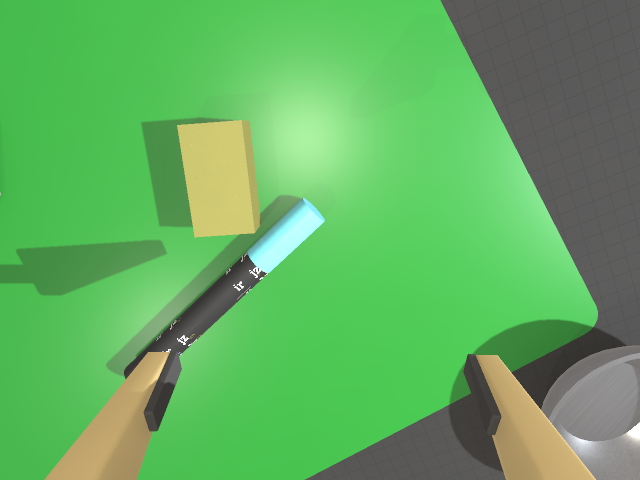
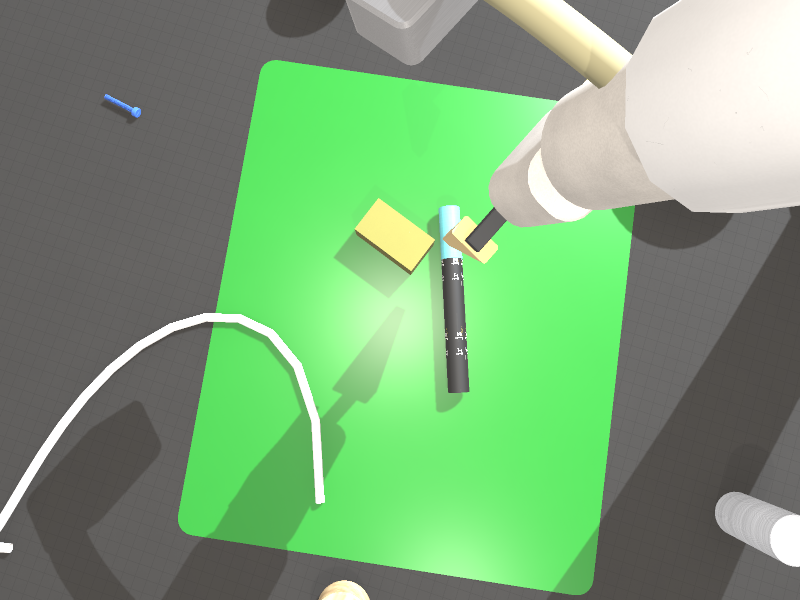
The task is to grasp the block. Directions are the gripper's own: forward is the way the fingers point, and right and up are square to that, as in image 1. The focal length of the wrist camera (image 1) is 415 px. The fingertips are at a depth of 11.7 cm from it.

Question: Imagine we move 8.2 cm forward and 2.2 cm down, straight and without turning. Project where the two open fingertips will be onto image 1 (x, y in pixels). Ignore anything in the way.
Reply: (239, 265) and (406, 266)

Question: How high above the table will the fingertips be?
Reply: 2.6 cm

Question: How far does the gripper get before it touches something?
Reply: All the way

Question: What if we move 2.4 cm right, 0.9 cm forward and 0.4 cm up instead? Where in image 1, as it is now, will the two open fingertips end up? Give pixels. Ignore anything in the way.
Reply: (269, 326) and (541, 329)

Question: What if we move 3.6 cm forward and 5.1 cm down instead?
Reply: (226, 383) and (418, 385)
